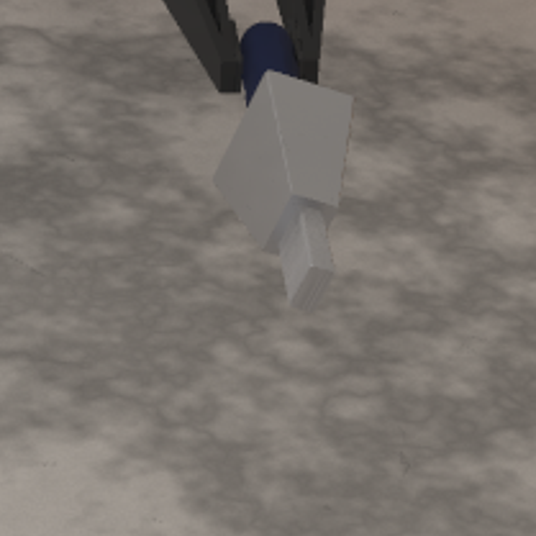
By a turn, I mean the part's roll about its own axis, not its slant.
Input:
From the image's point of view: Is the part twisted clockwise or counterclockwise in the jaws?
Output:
clockwise
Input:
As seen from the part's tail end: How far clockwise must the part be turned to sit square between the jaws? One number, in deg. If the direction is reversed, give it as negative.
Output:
20.6
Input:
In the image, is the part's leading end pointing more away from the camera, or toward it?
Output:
toward
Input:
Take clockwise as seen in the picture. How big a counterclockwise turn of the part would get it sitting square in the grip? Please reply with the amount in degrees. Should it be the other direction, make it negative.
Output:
20.6
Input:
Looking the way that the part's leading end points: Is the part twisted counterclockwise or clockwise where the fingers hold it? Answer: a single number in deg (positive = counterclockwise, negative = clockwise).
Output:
20.6
